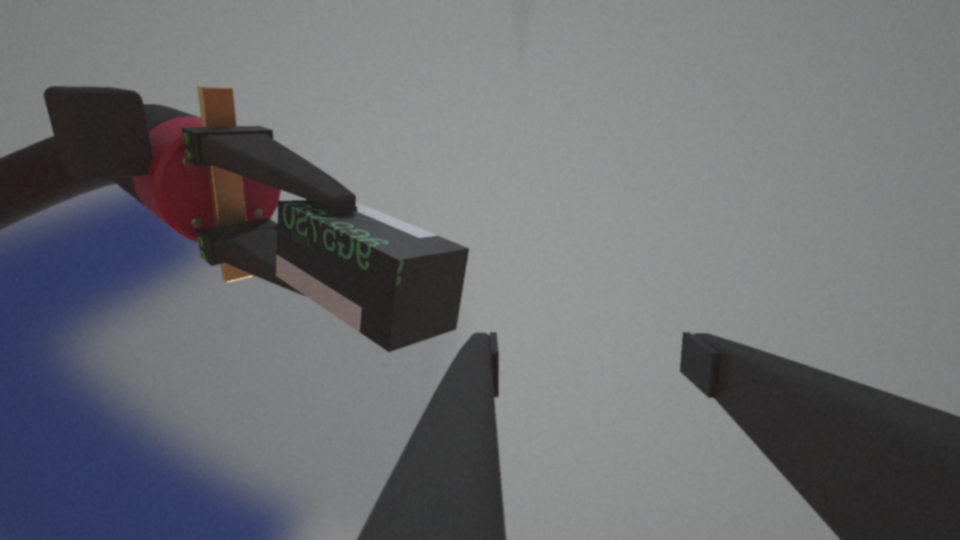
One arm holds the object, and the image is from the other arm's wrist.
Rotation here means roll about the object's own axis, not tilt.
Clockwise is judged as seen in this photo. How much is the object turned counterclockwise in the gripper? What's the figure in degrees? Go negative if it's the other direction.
-6
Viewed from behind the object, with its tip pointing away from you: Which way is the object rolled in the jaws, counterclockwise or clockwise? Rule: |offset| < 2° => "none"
Counterclockwise
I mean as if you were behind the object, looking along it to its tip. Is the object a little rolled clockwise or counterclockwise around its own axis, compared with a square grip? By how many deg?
Counterclockwise, 6°
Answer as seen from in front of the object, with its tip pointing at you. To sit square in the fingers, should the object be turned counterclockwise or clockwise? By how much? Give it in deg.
Counterclockwise, 6°
